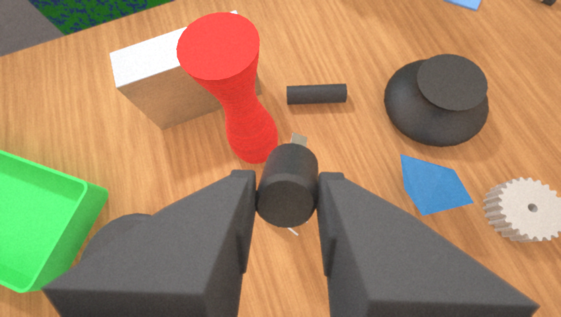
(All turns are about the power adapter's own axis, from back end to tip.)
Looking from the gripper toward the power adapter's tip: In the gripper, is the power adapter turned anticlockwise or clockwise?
Clockwise
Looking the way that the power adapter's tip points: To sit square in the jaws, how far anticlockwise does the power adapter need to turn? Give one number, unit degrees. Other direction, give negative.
19
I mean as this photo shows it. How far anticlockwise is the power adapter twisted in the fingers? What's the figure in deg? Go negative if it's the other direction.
-19
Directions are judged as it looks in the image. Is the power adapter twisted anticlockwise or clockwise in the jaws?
Clockwise
